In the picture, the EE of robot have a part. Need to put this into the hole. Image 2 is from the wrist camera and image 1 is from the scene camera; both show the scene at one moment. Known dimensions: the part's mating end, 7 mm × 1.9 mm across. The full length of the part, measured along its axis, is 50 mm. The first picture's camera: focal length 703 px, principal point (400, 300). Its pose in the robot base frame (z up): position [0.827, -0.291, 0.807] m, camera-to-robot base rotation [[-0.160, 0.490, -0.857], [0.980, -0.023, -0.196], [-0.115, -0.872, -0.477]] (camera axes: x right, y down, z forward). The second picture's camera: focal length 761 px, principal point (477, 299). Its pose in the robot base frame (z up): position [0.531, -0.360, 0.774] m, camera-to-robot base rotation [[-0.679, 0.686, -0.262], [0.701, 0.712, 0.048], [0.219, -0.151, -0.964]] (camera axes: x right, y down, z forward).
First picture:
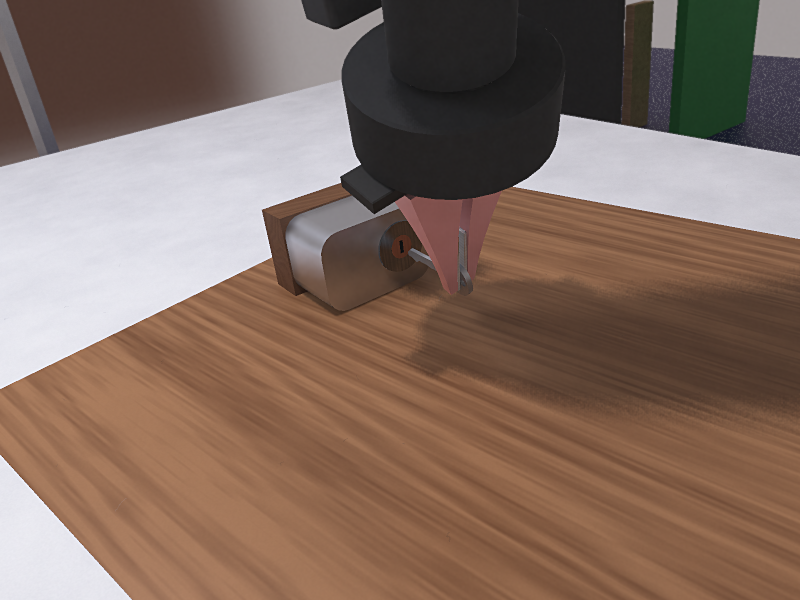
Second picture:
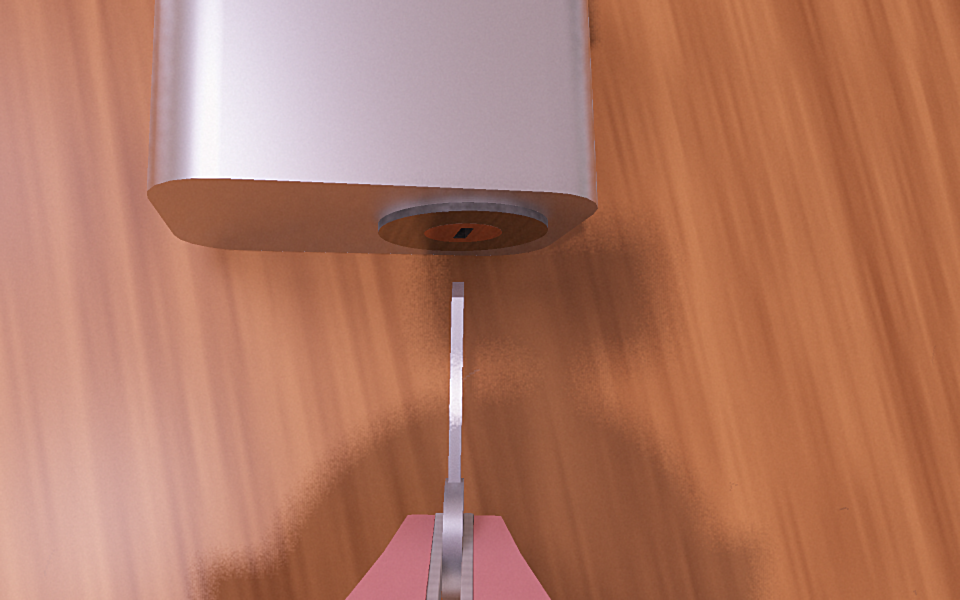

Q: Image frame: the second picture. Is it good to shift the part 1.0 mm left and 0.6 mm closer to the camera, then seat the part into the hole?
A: Not yet. That move goes the wrong way. Swing the part's back end 2° right, pivoting on its tip. Roll it 12° clockwise, as seen from its back end. Shift the part 1.0 mm right and 0.6 mm closer to the camera. Then guide it straight in.
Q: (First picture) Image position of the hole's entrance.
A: (401, 246)
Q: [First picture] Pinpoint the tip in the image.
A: (409, 252)
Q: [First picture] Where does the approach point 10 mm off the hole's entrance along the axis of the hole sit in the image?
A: (412, 251)
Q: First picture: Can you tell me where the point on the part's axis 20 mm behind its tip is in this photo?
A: (432, 264)
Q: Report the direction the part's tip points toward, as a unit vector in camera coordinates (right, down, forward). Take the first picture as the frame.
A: [-0.56, -0.34, 0.76]
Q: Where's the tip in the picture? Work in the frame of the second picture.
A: (458, 282)
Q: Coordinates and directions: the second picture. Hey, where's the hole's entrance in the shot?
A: (463, 233)
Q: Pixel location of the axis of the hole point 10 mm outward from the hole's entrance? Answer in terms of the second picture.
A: (464, 292)
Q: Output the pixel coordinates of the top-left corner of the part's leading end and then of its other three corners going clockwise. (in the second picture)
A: (452, 281), (463, 281), (464, 284), (452, 284)
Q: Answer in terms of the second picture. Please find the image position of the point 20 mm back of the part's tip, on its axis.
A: (456, 404)
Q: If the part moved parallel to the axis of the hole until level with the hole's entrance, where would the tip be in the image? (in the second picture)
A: (457, 234)
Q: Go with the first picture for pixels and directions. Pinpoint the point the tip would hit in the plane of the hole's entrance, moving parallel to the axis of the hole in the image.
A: (400, 248)
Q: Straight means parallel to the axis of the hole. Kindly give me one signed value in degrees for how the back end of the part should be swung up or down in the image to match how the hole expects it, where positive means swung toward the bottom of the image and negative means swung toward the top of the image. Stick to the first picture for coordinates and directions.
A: -2°
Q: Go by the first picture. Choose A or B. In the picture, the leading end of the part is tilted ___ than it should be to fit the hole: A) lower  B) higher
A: B
